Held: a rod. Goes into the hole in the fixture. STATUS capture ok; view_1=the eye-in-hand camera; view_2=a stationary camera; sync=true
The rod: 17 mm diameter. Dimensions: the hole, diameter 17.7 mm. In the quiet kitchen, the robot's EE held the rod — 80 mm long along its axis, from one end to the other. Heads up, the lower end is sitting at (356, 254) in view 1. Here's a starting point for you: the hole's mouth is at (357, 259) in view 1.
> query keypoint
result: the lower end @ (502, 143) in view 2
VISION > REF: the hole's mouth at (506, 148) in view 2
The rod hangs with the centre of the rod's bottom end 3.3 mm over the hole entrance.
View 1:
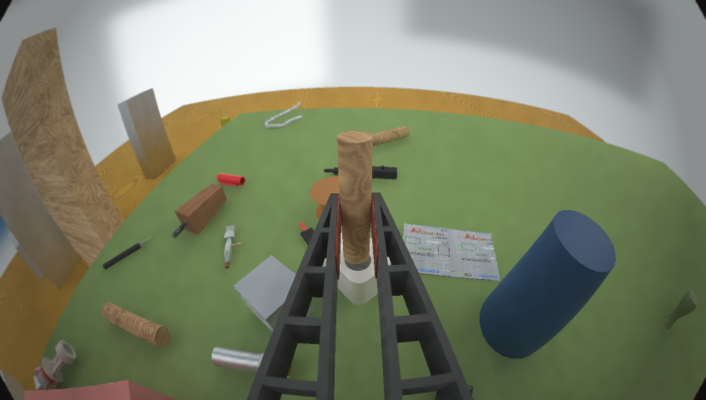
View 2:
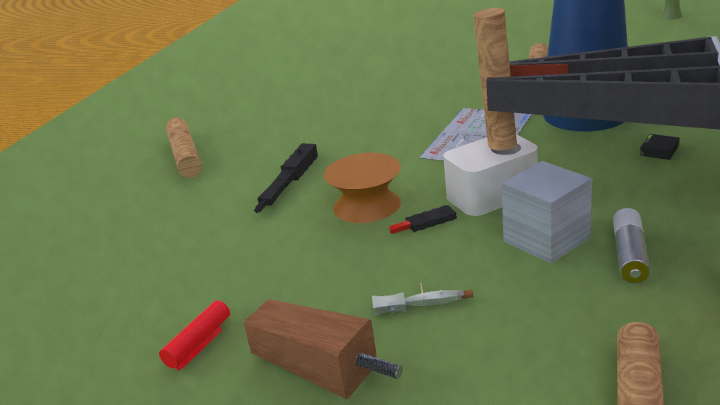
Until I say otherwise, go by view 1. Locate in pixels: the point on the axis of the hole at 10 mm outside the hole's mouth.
(357, 250)
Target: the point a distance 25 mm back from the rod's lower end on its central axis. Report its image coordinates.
(356, 225)
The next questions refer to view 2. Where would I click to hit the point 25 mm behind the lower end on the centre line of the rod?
(498, 105)
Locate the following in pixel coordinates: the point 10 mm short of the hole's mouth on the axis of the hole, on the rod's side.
(505, 133)
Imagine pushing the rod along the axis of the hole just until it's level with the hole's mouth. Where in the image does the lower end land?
(502, 148)
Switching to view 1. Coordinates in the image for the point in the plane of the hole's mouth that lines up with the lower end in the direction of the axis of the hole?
(356, 257)
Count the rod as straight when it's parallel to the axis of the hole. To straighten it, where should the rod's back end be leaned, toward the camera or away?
It should be leaned toward the camera.
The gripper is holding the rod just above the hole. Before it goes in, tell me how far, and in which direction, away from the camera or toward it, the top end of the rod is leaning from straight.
4 degrees, away from the camera
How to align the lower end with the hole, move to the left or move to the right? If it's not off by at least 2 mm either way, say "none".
none
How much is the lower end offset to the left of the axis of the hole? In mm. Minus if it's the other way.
+0.9
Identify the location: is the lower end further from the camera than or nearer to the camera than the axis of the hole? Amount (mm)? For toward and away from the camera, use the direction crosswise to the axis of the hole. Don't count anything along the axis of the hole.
2.0 mm further
